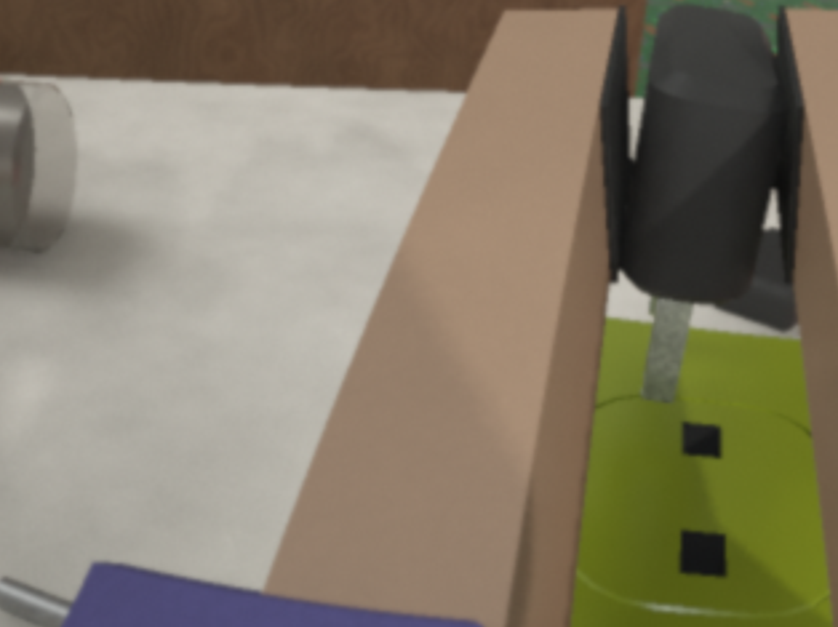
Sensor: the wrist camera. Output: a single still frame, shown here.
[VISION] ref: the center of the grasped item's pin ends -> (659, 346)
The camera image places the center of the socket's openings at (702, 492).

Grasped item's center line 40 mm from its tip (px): (713, 72)
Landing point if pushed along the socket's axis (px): (654, 380)
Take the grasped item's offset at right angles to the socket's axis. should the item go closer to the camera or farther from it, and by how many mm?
closer to the camera, 23.6 mm
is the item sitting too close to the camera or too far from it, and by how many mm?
too far from the camera, 23.6 mm
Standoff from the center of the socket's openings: 0.57 cm
